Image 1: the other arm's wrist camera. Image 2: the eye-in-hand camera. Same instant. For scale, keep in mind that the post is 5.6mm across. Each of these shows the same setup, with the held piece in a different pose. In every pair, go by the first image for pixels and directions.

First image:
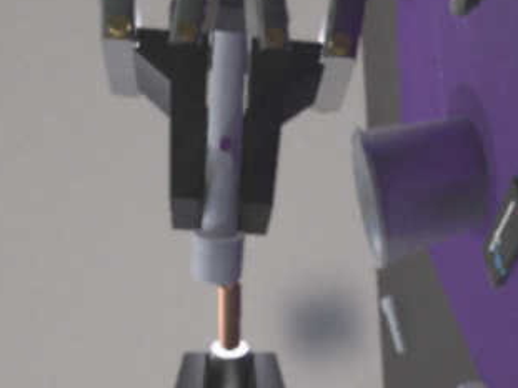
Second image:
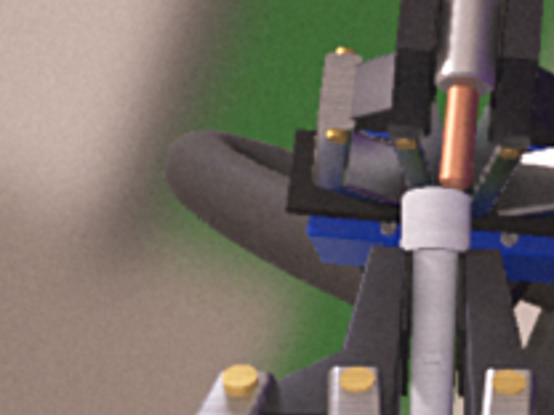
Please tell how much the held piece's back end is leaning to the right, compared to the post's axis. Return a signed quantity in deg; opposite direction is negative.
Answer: +4
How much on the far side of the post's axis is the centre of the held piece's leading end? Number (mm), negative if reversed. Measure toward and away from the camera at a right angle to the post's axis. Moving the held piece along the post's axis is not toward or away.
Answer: -1
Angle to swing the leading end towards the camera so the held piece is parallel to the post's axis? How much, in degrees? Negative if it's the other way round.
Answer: 0
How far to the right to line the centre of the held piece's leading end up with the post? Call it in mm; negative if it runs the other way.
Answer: +3
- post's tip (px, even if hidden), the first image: (229, 280)

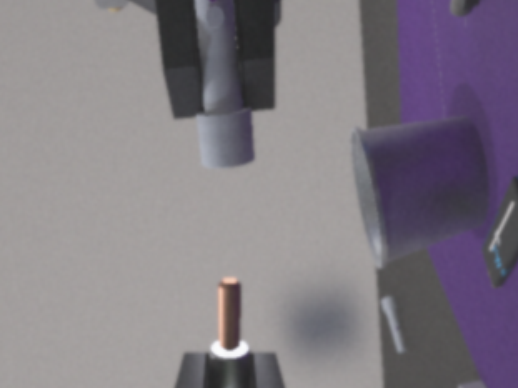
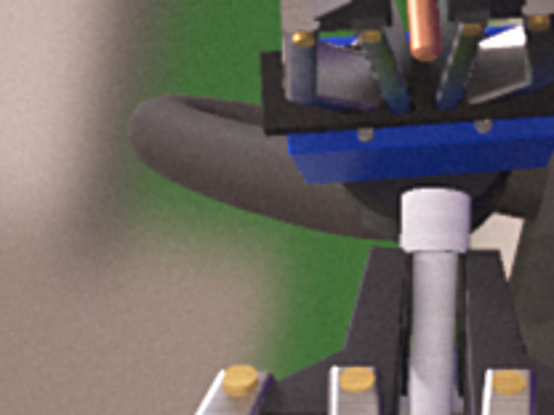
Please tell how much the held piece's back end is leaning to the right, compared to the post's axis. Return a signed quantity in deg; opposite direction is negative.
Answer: -5
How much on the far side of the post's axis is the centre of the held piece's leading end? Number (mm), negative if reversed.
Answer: +4
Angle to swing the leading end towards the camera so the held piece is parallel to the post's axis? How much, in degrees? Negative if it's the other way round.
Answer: 0
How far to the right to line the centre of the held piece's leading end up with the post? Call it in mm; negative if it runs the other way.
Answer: 0
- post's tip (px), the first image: (229, 280)

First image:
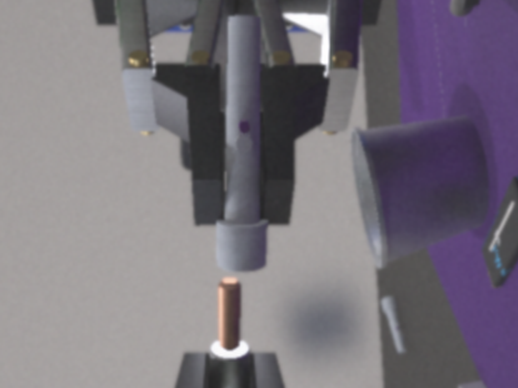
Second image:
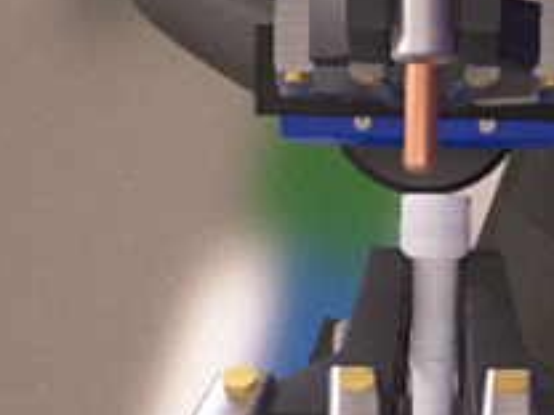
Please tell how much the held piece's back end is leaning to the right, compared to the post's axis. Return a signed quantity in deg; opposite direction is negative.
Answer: 0
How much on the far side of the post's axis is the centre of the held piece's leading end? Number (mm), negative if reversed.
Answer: 0
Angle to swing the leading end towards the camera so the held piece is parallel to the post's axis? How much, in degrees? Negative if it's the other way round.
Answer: -3
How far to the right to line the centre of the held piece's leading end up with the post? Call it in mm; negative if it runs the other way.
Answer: -3
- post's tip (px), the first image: (229, 280)
